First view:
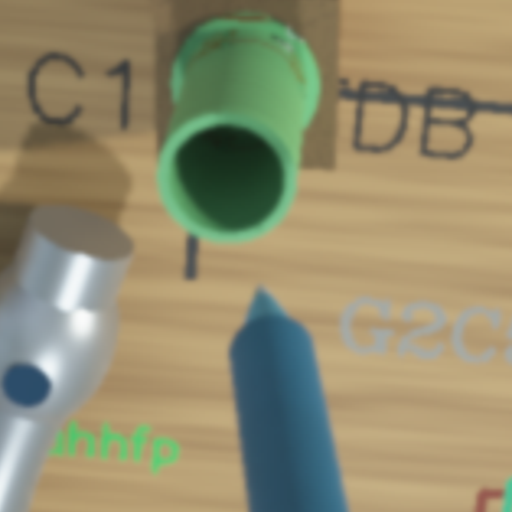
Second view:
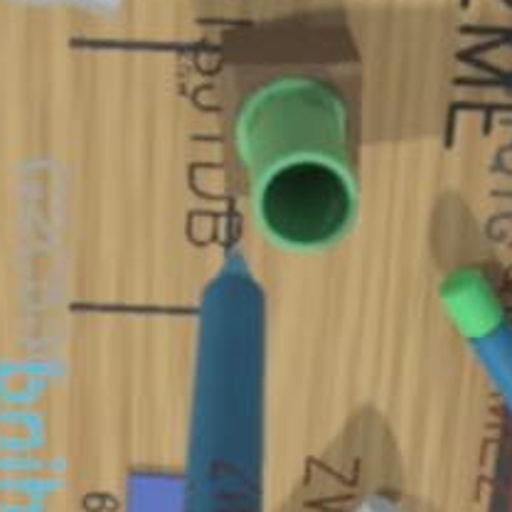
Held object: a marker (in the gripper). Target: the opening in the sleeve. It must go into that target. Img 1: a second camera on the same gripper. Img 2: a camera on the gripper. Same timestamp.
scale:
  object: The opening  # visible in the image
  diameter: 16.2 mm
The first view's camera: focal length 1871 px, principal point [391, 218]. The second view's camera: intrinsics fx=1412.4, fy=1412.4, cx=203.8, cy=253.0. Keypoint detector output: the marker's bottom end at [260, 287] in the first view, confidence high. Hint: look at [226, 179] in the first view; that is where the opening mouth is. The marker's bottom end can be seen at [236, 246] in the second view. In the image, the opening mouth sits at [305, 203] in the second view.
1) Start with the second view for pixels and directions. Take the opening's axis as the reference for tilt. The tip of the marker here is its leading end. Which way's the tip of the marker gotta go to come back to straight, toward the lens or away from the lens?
Away
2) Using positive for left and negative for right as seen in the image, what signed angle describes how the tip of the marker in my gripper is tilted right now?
-4°
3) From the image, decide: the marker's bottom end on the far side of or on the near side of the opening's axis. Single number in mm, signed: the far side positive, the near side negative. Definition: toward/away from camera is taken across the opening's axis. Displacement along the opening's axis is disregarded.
+3.8
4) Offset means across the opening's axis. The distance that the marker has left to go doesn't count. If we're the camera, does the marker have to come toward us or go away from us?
toward us
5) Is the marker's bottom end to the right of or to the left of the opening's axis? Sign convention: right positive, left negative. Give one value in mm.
-13.4
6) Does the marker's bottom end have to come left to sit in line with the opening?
No
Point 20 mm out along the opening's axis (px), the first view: [215, 235]
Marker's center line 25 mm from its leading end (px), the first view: [276, 379]
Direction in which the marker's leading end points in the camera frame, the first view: [-0.14, -0.43, 0.89]
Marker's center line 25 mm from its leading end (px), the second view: [232, 323]
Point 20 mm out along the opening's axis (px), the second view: [313, 245]
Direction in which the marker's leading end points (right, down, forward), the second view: [0.05, -0.51, 0.86]
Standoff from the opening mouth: 7.4 mm
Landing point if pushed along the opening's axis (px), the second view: [235, 231]
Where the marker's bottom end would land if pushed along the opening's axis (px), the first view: [263, 265]
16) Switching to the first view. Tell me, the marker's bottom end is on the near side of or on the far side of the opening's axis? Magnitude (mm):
12.0 mm to the far side
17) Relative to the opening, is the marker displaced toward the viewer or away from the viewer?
Away from the viewer
